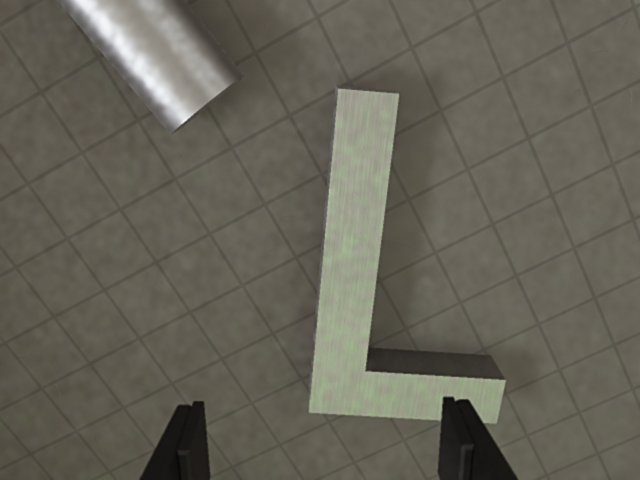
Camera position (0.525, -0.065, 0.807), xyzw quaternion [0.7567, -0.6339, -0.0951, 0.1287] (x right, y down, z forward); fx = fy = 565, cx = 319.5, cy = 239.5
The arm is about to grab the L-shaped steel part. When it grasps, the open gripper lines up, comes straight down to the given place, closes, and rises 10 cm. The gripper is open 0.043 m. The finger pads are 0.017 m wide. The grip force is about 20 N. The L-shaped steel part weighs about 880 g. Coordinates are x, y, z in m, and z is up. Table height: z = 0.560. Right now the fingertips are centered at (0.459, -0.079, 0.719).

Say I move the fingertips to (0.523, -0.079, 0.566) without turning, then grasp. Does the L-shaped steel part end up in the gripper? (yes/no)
no

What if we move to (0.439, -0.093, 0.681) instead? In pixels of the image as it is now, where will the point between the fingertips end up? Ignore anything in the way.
(358, 409)

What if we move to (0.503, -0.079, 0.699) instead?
(362, 184)
